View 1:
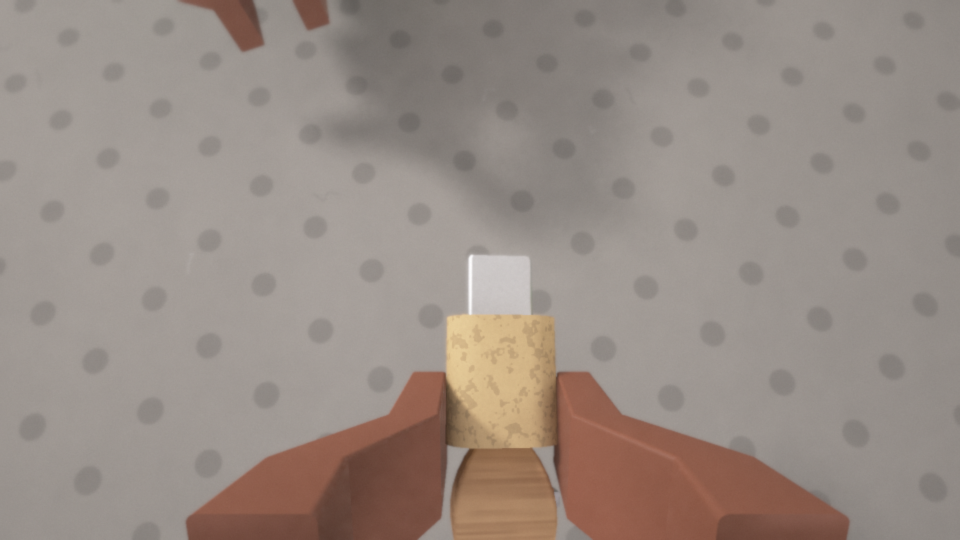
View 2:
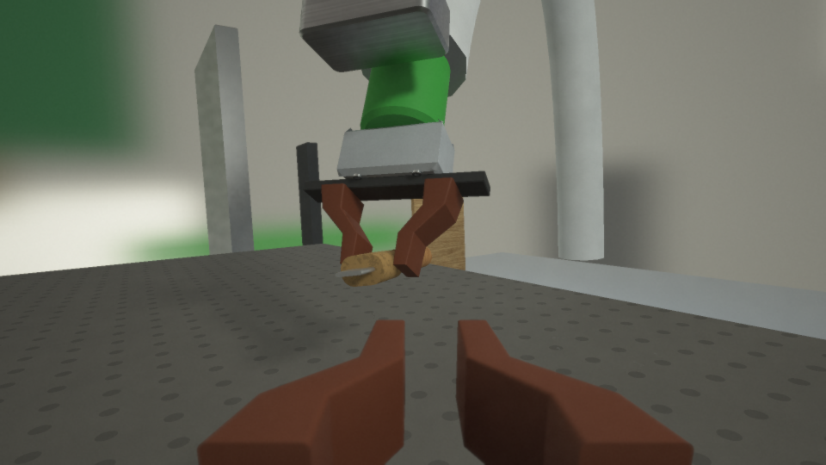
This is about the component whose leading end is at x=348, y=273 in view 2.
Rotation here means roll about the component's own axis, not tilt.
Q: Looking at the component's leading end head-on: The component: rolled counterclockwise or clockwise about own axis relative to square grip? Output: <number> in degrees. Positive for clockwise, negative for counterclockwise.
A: -7
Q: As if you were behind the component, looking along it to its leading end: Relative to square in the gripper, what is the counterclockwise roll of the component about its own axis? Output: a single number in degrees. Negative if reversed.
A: -7
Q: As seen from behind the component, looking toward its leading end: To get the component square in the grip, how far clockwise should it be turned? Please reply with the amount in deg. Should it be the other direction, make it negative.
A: -7
